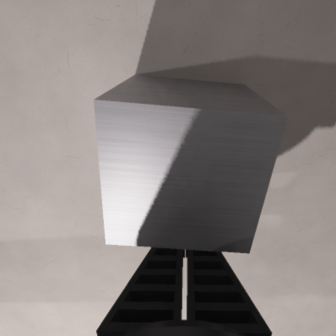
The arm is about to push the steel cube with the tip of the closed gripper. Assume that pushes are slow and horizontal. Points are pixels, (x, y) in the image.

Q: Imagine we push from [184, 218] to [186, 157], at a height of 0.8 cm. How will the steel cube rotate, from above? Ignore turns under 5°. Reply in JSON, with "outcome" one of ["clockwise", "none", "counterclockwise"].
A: {"outcome": "none"}
